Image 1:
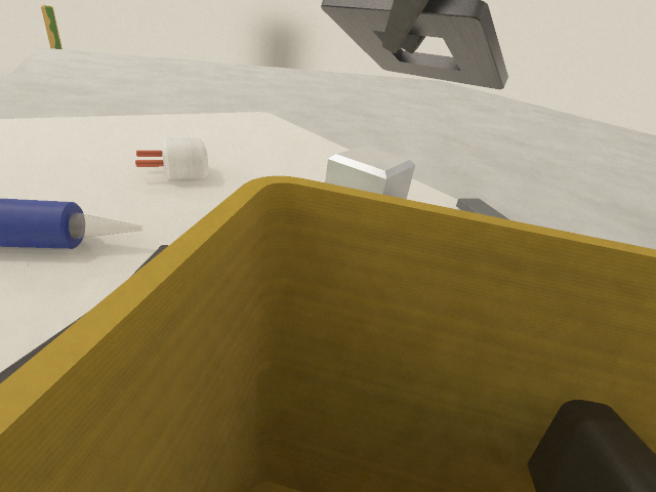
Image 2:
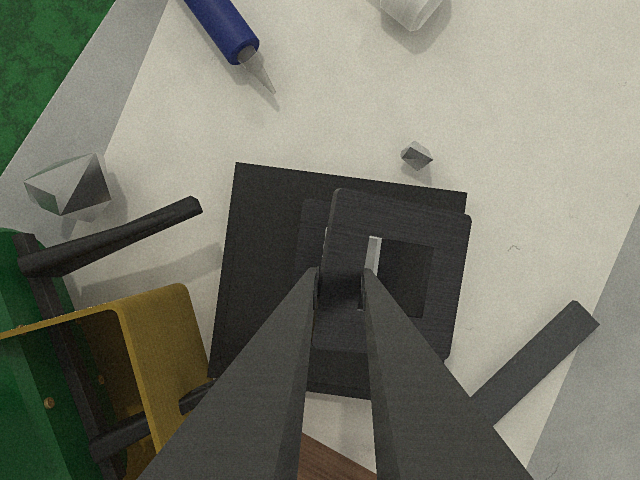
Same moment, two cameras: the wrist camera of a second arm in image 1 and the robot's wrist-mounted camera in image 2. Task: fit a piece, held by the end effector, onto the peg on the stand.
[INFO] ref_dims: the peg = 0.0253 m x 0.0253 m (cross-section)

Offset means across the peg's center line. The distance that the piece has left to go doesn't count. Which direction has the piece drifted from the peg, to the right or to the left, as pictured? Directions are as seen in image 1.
It has drifted to the right.
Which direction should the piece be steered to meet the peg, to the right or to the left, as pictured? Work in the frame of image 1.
It should be steered to the left.
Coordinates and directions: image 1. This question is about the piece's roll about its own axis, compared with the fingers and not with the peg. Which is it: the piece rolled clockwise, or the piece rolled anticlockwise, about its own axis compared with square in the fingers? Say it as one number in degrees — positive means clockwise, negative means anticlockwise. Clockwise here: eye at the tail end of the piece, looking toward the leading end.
10
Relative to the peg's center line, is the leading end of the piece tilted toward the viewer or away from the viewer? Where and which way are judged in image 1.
Toward
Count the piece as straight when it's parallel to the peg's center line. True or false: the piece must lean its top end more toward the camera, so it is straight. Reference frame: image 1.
True
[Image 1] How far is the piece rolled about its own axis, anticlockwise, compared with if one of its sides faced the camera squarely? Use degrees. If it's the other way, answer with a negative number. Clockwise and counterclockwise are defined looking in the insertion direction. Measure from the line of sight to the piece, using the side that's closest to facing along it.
-27
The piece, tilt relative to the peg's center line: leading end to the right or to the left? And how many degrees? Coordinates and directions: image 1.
Left, 8°
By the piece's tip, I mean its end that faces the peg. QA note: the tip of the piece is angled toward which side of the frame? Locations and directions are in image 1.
Left
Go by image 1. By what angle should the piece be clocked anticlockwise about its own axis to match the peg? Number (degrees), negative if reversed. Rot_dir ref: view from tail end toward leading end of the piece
2
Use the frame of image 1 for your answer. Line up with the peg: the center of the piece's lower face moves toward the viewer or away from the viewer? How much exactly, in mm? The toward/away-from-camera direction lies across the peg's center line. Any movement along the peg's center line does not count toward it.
Toward, 11.5 mm
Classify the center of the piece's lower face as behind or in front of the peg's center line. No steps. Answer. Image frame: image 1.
Behind
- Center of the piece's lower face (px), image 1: (418, 51)
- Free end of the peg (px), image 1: (373, 157)
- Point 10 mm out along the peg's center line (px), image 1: (378, 130)
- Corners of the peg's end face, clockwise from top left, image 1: (335, 154), (364, 145), (410, 159), (385, 170)
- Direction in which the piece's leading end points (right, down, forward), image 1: [-0.31, 0.92, 0.21]
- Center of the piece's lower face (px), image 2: (390, 276)
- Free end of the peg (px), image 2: (350, 259)
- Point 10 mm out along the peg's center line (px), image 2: (351, 260)
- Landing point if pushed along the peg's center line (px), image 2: (380, 269)
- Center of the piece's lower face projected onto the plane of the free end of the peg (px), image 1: (395, 152)
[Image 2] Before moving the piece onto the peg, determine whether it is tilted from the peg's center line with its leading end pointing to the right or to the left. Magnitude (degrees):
Left, 21°
